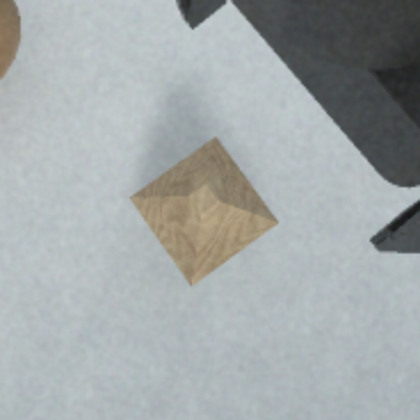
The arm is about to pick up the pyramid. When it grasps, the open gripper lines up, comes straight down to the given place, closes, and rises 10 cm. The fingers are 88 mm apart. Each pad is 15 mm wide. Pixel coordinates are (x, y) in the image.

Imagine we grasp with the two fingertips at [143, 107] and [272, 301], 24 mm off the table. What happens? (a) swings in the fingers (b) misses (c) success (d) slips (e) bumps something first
c
